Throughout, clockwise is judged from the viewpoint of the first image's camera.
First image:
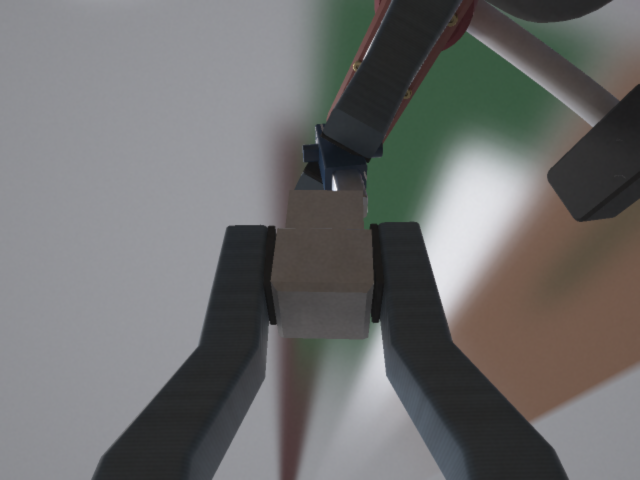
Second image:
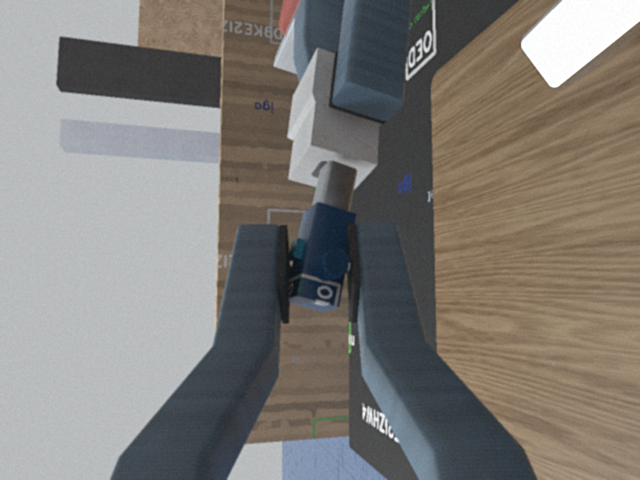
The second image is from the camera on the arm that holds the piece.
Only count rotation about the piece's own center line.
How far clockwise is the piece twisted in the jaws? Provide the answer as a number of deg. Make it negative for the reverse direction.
-20
